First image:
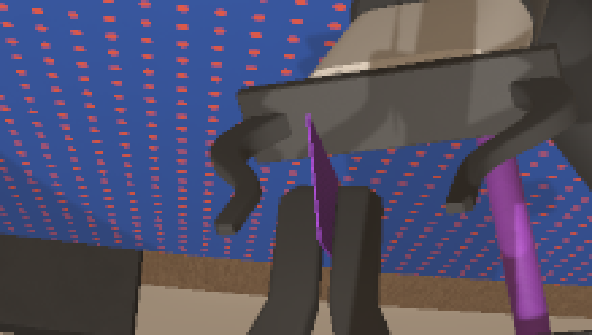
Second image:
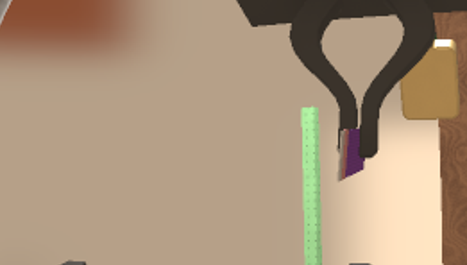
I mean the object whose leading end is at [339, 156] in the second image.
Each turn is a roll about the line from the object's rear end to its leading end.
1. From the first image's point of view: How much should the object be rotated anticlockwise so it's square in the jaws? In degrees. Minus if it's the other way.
-7
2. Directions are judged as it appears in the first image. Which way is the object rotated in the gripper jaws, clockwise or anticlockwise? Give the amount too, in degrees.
anticlockwise, 7°
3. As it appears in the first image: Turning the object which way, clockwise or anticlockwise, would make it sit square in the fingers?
clockwise
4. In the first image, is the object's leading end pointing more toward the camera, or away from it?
away
